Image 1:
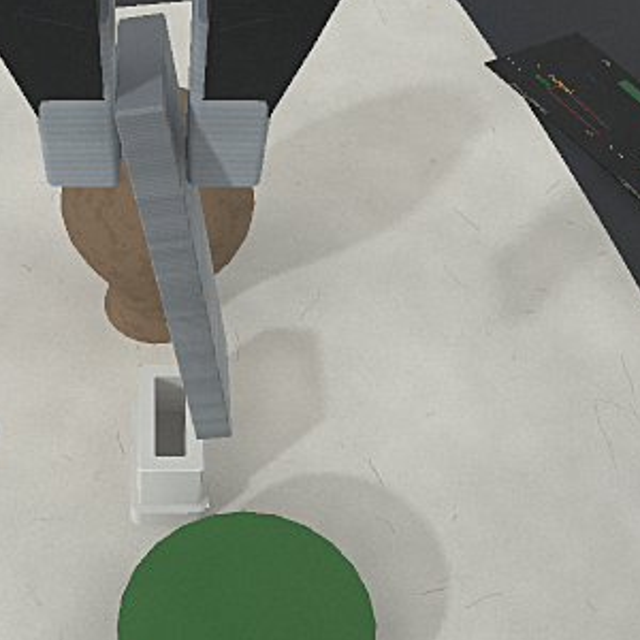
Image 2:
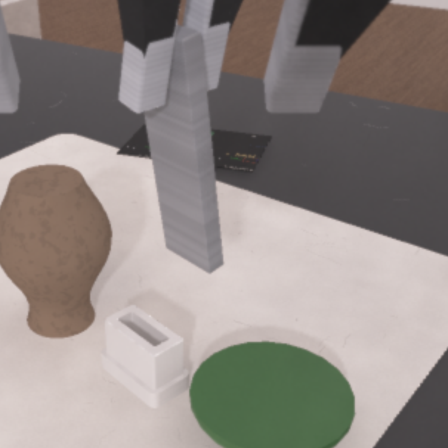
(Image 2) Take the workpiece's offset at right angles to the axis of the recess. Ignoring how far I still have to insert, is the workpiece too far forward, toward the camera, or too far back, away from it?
It's too far forward.
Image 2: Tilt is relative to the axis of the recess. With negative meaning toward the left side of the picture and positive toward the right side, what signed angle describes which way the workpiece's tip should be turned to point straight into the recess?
-6.9°
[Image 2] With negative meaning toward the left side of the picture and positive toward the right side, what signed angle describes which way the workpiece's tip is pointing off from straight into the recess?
+6.9°
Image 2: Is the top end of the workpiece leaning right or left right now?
Left
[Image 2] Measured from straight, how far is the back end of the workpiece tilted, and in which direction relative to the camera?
6.6°, toward the camera
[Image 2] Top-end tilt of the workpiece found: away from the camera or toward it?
The top end is tilted 6.6° toward the camera.
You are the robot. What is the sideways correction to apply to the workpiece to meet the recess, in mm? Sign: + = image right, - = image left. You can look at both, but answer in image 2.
-17.7 mm
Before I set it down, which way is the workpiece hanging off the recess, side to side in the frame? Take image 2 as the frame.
Right
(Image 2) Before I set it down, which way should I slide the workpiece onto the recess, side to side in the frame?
Left
